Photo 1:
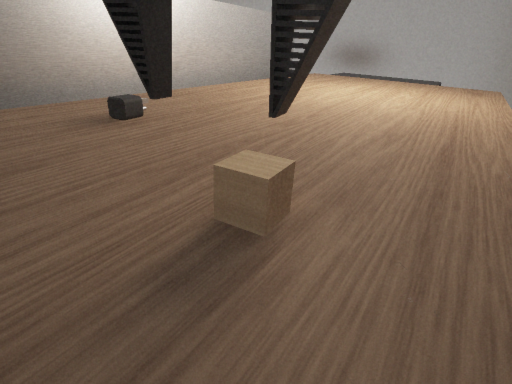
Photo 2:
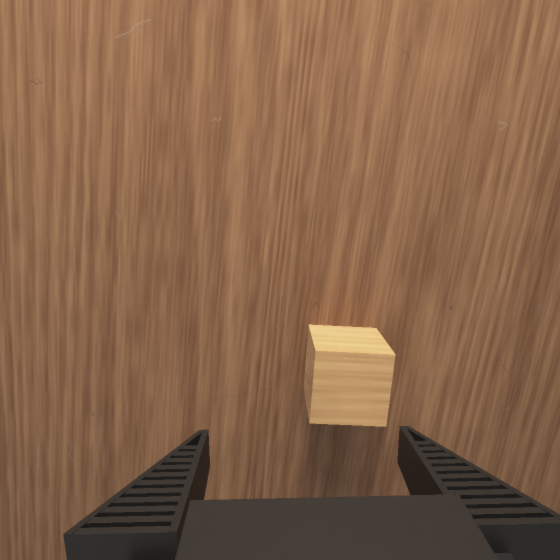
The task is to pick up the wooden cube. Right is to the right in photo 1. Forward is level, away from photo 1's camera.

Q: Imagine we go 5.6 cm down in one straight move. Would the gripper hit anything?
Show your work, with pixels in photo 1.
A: Path of the gripper's tip: [214, 105] to [215, 199]
Height above the table: 6.3 cm to 0.7 cm
After 3.1 cm, a finger hits the wooden cube at [264, 176].
Answer: Yes
